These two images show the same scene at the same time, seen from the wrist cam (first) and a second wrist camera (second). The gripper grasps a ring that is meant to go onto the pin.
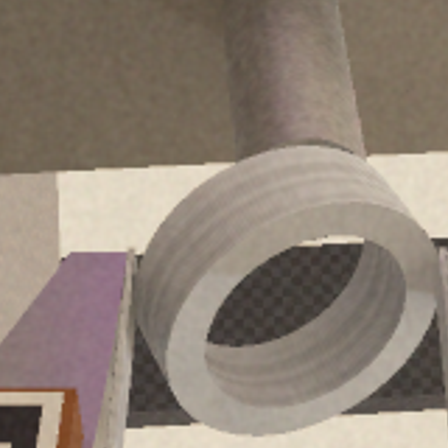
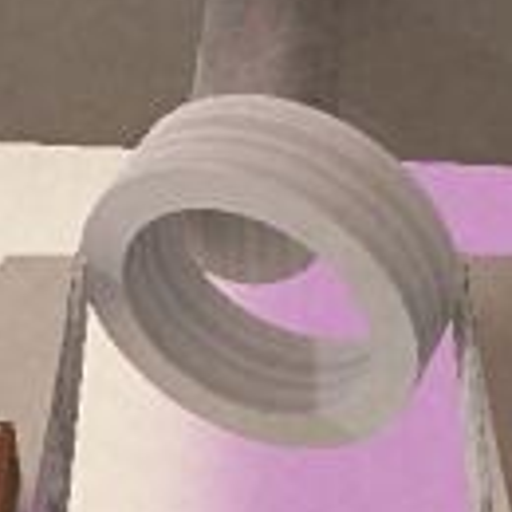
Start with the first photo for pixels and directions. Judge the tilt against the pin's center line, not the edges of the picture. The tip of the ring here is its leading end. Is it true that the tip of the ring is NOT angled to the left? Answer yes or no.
no
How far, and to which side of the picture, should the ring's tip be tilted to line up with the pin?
19° to the right
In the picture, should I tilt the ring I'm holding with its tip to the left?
No
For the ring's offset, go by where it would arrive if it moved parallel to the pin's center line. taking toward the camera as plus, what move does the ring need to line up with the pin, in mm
+4.0 mm
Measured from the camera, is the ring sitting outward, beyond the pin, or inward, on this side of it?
Outward
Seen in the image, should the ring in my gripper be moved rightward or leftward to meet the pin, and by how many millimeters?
Rightward, 4.6 mm
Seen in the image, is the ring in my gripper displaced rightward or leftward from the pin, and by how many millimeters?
Leftward, 4.6 mm
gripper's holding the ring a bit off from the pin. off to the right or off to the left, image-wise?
to the left
